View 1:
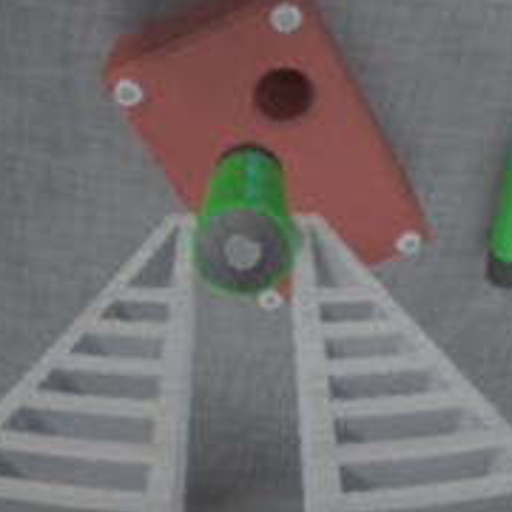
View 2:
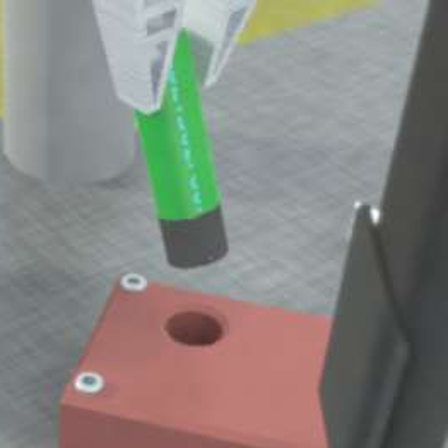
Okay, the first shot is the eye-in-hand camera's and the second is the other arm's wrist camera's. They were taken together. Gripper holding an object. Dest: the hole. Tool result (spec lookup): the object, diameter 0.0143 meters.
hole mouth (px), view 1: x=283, y=97
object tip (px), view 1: x=248, y=175
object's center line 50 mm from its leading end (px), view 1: x=242, y=250
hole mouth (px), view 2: x=194, y=323
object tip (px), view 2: x=198, y=256
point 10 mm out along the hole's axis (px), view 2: x=198, y=291
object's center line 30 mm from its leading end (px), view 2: x=172, y=129
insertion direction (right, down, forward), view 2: [-0.05, 0.74, 0.68]
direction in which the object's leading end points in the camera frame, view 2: [0.23, 0.85, 0.47]
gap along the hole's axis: 27 mm
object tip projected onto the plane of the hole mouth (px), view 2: x=187, y=346
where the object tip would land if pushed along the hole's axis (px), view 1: x=248, y=114
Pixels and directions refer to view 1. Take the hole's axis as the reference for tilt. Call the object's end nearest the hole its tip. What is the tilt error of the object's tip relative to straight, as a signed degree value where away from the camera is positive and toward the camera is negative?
+21°
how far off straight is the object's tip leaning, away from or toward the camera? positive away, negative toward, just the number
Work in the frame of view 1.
+21°
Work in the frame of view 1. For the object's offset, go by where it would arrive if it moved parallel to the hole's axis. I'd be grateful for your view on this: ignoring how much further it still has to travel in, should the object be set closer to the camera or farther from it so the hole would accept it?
closer
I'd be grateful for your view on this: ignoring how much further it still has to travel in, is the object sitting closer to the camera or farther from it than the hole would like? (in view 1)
farther
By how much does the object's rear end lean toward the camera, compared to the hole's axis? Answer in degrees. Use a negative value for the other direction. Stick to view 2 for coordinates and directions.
-12
